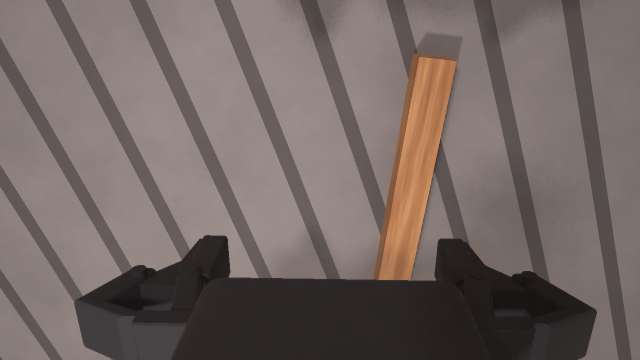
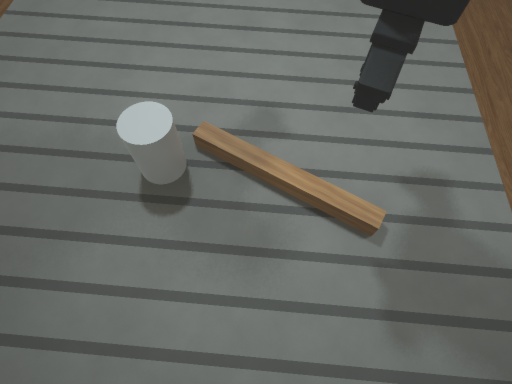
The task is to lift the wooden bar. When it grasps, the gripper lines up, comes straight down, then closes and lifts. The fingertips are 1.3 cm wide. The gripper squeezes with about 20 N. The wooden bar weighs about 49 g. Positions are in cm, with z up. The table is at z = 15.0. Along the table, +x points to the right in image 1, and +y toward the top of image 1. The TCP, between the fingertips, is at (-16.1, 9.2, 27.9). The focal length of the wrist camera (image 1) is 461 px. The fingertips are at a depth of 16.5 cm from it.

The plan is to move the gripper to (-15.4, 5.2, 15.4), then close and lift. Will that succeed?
No.

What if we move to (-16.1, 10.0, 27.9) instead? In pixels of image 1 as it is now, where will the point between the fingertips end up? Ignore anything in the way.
(332, 237)

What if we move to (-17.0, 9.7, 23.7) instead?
(312, 196)
